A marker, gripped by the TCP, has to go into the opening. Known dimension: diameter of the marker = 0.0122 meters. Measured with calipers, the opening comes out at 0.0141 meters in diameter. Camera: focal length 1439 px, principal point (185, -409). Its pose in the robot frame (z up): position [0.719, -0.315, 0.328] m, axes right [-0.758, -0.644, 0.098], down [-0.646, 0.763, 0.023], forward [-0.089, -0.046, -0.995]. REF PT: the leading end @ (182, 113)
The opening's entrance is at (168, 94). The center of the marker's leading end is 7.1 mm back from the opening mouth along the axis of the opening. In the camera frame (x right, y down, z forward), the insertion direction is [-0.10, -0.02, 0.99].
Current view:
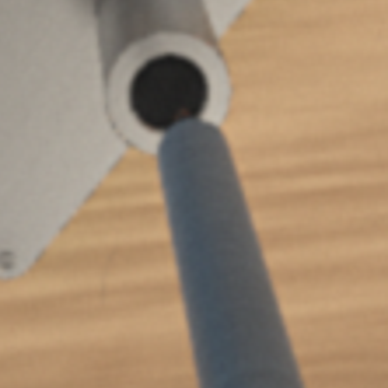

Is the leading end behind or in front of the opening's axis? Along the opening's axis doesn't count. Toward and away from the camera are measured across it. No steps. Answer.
behind
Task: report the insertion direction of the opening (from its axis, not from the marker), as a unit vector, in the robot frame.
[0.00, 0.00, -1.00]
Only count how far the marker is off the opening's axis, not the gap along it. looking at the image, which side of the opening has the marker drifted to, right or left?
right
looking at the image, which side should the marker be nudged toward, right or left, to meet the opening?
left
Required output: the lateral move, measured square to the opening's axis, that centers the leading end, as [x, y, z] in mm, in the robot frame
[2.0, 0.6, 0.0]
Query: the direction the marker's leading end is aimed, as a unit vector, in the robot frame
[0.00, 0.00, -1.00]
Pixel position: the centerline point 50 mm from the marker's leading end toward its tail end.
(216, 248)
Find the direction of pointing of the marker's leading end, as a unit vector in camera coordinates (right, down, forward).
[-0.10, -0.02, 1.00]
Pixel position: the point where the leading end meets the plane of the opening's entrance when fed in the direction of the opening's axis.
(179, 98)
